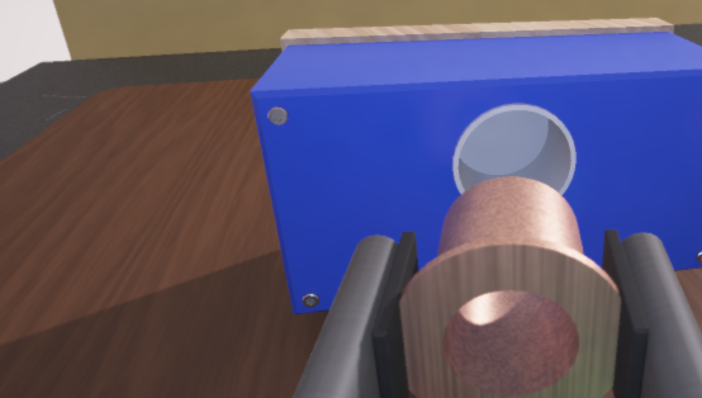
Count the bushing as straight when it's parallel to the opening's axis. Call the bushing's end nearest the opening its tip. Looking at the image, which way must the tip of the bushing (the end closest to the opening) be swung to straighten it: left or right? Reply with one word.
left
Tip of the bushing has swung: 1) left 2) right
2
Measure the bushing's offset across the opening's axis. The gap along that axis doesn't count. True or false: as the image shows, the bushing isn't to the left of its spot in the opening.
False
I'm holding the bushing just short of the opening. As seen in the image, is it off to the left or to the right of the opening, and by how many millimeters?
To the left, 7.1 mm
